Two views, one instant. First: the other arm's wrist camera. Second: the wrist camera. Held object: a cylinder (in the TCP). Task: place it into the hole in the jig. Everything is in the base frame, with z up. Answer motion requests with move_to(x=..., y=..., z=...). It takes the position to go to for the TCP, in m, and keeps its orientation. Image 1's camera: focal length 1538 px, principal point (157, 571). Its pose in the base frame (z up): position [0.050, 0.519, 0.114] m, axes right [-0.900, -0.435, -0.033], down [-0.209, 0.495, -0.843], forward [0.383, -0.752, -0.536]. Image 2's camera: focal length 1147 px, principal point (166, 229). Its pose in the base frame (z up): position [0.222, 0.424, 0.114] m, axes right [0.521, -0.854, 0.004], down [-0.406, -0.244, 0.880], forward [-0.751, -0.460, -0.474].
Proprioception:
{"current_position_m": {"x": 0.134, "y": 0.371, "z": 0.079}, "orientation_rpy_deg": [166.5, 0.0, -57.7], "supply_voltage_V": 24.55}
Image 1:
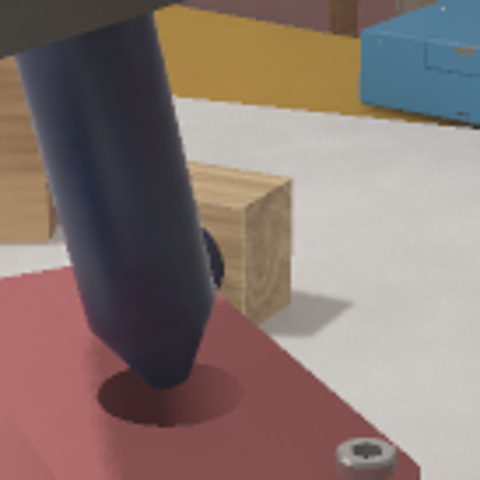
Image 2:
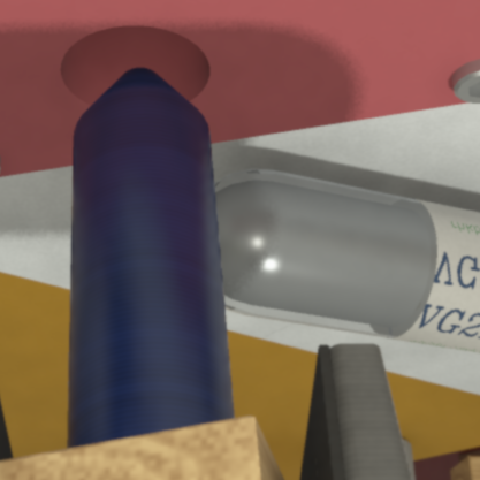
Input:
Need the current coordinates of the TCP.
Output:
{"x": 0.134, "y": 0.371, "z": 0.079}
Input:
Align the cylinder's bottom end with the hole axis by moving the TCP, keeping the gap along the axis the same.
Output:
move_to(x=0.134, y=0.371, z=0.079)
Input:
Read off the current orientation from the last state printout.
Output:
[166.5, 0.0, -57.7]
